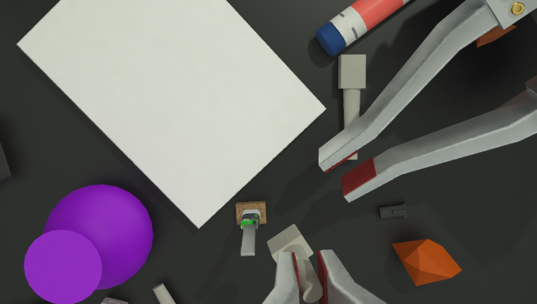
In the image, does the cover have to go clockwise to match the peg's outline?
Yes.
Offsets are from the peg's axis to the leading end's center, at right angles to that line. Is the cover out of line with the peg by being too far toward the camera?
Yes
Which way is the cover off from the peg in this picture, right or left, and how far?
Right, 17 mm
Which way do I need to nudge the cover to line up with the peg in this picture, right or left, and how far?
Left, 17 mm
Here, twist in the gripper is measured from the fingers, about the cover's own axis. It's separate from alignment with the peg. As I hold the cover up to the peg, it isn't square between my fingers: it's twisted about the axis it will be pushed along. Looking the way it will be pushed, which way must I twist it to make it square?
Clockwise
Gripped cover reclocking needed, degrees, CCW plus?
-30°
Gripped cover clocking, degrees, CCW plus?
+30°
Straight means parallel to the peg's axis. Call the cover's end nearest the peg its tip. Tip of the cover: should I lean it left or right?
Right.
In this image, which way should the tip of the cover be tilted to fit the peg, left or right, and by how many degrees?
Right, 5 degrees
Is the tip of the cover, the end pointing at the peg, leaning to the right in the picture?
No
